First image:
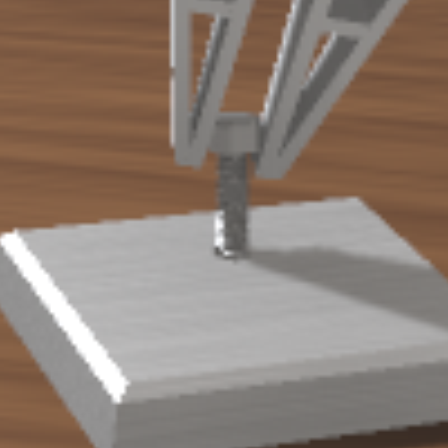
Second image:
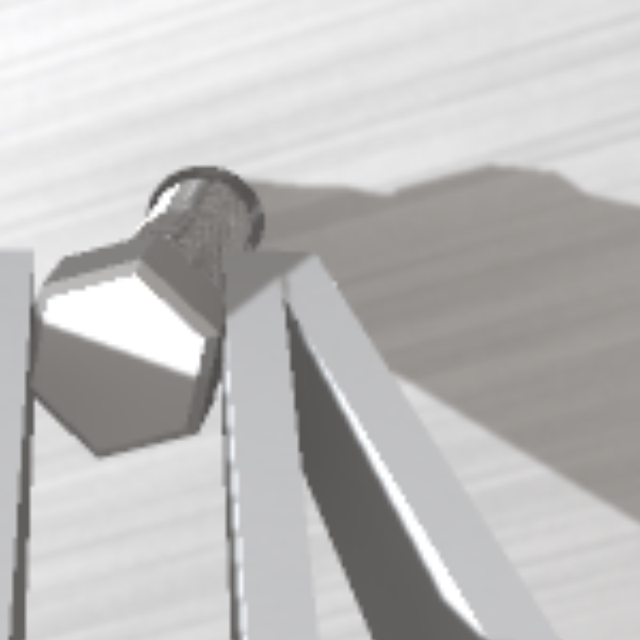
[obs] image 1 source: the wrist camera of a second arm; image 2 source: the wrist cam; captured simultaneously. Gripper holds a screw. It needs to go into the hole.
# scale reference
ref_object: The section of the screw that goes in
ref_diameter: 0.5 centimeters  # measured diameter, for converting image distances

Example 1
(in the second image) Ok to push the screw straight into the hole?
Not yet. Tilt the screw's back end 7 deg right and 8 deg farther from the camera, pivoting on its tip. Then guide it straight in.
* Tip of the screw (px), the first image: [232, 248]
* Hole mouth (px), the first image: [232, 252]
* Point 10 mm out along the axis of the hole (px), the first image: [240, 194]
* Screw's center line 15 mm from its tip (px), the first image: [233, 156]
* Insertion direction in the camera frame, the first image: [-0.07, 0.88, 0.46]
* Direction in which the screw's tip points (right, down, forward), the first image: [0.04, 0.95, 0.31]
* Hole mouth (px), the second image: [205, 220]
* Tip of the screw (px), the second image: [203, 224]
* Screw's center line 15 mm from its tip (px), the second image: [144, 318]
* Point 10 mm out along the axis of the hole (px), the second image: [189, 313]
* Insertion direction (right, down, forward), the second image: [0.10, -0.27, 0.96]
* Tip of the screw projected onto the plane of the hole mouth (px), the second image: [204, 219]
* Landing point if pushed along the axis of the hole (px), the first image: [231, 252]
